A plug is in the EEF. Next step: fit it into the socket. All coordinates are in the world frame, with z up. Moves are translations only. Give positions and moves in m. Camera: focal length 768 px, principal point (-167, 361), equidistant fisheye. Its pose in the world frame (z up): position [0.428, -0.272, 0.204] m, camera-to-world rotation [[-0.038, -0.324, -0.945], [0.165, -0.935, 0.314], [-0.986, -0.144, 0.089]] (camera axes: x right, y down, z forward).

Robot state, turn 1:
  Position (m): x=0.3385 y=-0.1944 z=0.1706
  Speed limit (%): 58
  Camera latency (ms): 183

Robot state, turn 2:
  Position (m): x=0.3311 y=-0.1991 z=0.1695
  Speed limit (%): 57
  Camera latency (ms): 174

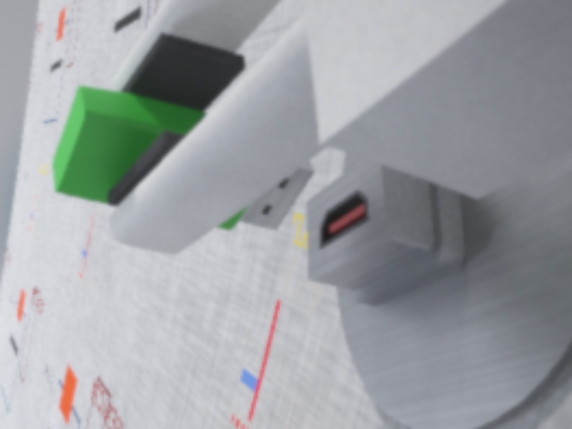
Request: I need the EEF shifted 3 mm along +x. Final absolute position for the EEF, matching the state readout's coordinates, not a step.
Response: x=0.3341 y=-0.1991 z=0.1695

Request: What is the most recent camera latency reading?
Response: 174 ms

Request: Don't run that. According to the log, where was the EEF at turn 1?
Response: x=0.3385 y=-0.1944 z=0.1706

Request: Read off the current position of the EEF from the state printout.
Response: x=0.3311 y=-0.1991 z=0.1695

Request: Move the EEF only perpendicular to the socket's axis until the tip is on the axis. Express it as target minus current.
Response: x=0.0015 y=-0.0037 z=0.0000
